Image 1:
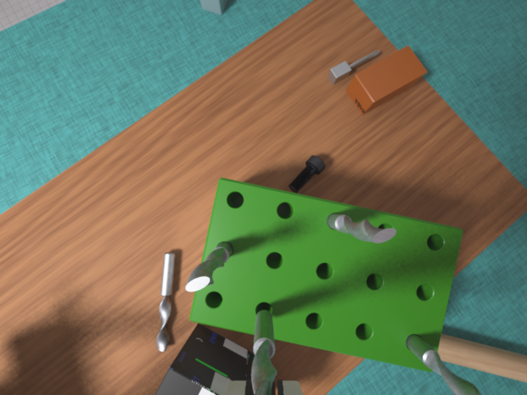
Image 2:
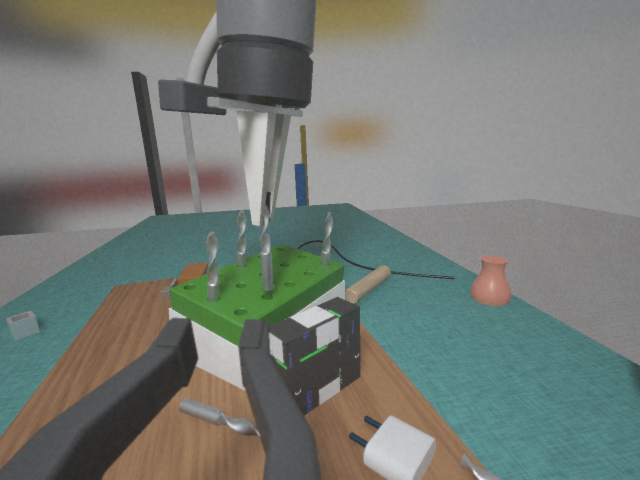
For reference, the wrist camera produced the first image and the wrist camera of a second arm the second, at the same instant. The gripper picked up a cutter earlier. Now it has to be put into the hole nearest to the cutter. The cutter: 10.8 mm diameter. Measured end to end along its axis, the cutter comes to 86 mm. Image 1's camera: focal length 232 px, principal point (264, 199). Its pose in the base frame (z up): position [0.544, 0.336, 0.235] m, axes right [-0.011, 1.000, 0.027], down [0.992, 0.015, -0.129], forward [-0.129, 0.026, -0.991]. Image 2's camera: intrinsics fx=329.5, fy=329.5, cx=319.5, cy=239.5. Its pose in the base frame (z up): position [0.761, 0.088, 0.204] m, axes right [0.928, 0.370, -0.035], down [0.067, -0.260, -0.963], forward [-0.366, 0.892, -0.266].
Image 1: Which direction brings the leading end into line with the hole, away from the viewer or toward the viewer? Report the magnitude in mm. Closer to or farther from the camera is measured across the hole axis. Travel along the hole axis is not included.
toward, 1 mm

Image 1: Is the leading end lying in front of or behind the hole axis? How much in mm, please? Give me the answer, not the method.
behind, 1 mm

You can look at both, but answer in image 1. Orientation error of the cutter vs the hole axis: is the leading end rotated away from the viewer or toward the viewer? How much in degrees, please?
away, 5.6 deg

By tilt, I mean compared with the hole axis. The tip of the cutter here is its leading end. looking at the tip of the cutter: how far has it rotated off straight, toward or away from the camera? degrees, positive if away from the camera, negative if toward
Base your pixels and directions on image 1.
+5.6°
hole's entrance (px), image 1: (264, 310)
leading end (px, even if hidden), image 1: (264, 317)
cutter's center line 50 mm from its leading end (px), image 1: (264, 364)
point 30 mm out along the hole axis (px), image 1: (264, 336)
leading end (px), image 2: (268, 289)
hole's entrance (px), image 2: (267, 296)
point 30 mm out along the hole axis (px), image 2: (268, 268)
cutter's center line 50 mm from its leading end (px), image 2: (264, 240)
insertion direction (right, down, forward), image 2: [-0.08, 0.94, 0.33]
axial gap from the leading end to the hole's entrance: 8 mm
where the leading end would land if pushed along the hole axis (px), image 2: (268, 296)
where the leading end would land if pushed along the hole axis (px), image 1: (264, 311)
